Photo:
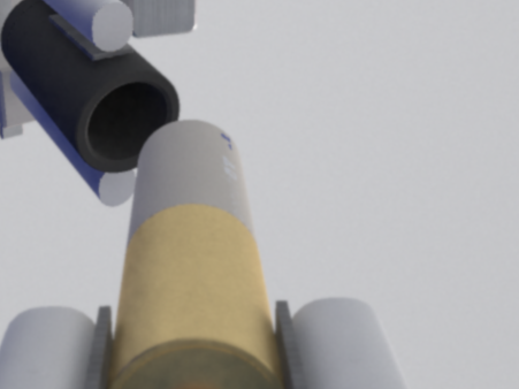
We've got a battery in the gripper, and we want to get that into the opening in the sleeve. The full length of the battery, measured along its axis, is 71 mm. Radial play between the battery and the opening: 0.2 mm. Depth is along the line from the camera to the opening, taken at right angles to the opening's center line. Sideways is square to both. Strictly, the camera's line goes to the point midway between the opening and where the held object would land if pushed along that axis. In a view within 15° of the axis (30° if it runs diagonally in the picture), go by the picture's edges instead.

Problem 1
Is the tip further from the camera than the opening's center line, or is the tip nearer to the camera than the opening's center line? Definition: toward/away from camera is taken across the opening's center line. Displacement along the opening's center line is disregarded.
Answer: Nearer

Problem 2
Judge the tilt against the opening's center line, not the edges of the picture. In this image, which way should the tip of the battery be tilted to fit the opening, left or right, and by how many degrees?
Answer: Left, 16 degrees

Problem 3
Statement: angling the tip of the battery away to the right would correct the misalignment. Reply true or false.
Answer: false

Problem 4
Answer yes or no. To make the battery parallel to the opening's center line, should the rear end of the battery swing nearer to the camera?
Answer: No

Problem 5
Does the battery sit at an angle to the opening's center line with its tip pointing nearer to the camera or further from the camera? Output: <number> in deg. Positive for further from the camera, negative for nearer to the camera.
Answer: 28

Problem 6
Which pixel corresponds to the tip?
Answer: [189, 167]

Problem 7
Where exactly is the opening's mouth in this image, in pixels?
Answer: [130, 123]

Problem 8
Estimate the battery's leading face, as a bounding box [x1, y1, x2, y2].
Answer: [138, 119, 241, 214]

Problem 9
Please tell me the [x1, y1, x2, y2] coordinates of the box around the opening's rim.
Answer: [89, 83, 168, 161]

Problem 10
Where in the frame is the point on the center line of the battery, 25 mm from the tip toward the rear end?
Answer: [191, 227]

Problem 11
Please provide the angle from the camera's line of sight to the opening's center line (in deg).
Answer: 40

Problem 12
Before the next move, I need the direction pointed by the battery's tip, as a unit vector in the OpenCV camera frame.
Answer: [-0.03, -0.25, 0.97]

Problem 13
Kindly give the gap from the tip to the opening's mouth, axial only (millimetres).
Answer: 33

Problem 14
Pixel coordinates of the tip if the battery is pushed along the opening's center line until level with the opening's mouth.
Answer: [120, 96]

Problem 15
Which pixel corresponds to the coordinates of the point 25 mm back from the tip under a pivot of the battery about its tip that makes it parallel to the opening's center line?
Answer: [260, 240]

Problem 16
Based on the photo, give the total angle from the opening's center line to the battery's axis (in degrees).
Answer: 32
